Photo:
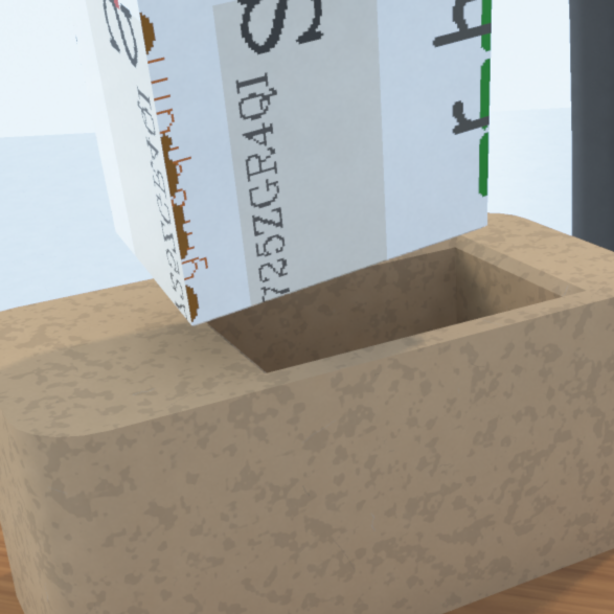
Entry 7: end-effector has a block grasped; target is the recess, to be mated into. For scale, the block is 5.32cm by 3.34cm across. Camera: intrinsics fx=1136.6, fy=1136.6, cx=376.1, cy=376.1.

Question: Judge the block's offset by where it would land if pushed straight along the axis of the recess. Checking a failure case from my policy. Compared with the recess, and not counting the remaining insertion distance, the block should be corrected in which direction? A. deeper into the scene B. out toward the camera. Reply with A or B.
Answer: A
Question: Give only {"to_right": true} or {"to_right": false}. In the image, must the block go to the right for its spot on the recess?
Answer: {"to_right": true}
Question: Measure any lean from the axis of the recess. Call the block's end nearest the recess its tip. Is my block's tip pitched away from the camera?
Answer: Yes.
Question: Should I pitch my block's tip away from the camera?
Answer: No.
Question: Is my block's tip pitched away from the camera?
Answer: Yes.
